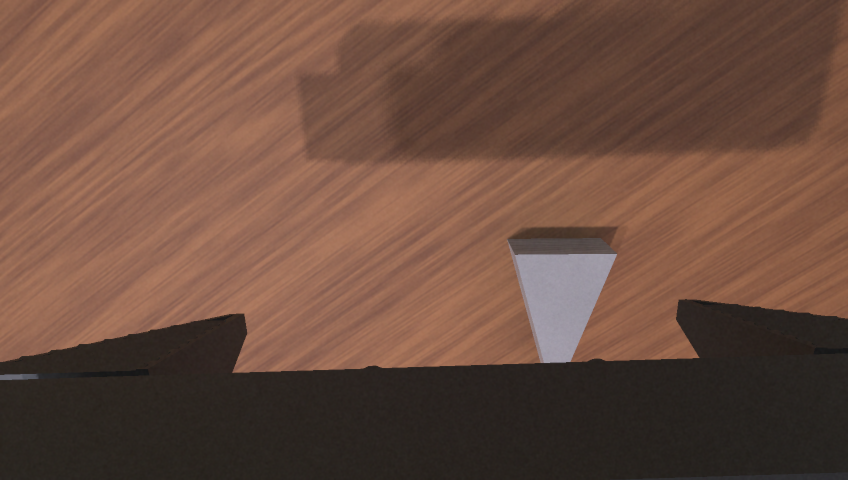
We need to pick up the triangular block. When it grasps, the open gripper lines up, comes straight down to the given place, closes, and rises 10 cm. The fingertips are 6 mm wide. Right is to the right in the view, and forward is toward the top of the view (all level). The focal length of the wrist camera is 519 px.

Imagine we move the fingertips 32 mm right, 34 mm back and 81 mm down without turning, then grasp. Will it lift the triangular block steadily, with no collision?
Yes.
